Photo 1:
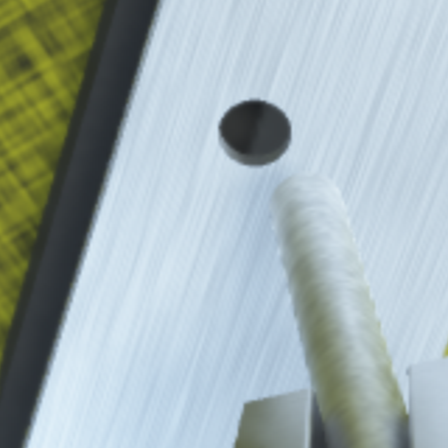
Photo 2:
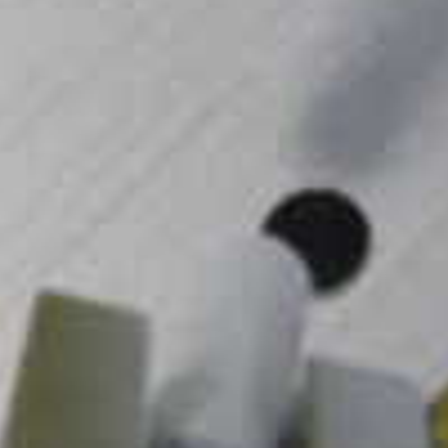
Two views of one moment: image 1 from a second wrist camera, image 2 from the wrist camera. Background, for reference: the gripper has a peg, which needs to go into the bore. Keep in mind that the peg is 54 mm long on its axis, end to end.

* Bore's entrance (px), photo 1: (254, 133)
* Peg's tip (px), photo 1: (306, 206)
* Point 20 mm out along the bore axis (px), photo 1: (253, 224)
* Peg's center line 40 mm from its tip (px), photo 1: (363, 417)
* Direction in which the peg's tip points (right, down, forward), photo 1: [-0.13, -0.49, 0.86]
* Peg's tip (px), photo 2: (252, 292)
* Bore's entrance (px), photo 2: (316, 244)
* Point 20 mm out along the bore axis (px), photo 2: (339, 309)
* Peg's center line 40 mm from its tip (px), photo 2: (210, 441)
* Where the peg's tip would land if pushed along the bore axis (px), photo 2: (236, 229)
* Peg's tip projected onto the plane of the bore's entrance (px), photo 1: (303, 118)

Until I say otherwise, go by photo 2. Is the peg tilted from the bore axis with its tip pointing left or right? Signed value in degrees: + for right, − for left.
6

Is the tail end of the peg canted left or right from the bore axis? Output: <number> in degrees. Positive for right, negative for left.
-6

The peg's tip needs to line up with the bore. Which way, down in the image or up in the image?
Down

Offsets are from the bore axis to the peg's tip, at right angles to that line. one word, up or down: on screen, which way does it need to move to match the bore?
down

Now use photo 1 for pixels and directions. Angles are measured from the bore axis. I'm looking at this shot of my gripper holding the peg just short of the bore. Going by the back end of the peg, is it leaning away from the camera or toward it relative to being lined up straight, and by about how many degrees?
Toward the camera, 2°

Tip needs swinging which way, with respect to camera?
Toward the camera.
